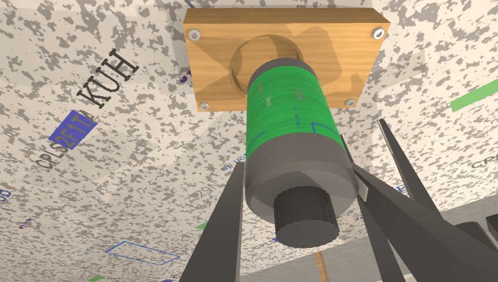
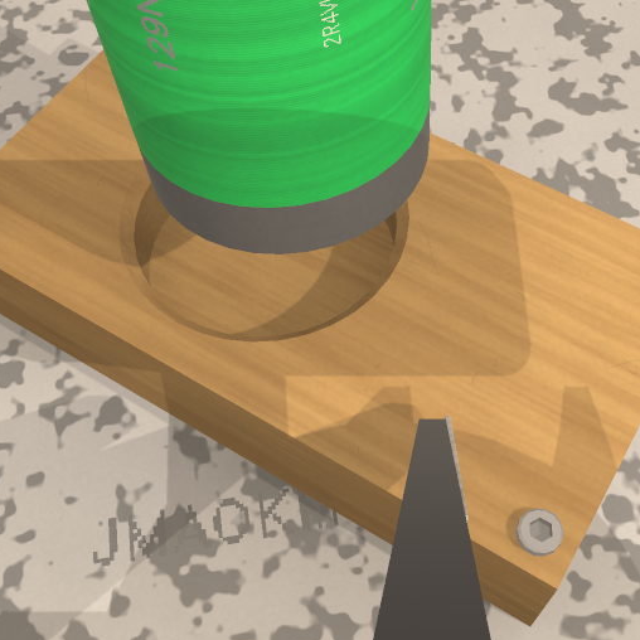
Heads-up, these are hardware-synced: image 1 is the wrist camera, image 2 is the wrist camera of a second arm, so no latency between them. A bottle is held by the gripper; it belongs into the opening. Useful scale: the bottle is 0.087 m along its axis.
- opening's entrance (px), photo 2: [264, 215]
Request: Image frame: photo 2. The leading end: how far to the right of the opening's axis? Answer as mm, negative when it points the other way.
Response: 5.3
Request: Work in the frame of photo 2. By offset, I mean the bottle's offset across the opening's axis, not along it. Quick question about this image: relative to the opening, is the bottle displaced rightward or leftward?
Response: It's displaced rightward.
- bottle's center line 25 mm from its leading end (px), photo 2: [266, 7]
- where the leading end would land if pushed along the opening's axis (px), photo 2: [299, 231]
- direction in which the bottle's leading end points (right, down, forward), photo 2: [0.04, 0.55, 0.84]
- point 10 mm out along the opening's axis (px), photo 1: [268, 81]
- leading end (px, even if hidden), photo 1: [282, 89]
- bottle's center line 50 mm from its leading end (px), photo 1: [292, 152]
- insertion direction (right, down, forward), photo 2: [0.00, 0.48, 0.88]
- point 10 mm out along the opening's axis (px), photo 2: [258, 176]
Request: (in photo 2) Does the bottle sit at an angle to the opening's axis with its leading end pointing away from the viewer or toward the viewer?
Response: toward
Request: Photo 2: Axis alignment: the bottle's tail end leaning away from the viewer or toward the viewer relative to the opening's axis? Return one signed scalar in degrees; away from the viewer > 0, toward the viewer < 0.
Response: 5
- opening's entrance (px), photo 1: [266, 72]
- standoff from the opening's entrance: 19.3 mm
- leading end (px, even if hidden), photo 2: [290, 153]
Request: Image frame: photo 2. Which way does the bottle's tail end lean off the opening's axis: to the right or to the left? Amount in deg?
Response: left, 2°
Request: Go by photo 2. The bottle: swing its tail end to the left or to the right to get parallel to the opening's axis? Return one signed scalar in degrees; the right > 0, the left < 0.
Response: 2
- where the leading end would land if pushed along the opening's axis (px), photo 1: [277, 71]
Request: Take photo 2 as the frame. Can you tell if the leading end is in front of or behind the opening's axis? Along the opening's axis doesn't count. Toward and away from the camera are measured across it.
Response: in front
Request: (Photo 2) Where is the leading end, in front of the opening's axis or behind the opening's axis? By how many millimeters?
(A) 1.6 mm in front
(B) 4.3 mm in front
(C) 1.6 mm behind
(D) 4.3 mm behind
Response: B
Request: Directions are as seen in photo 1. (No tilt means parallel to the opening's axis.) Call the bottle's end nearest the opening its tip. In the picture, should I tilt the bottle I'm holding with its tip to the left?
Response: Yes
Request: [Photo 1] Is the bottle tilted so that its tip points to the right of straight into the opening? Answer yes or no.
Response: yes
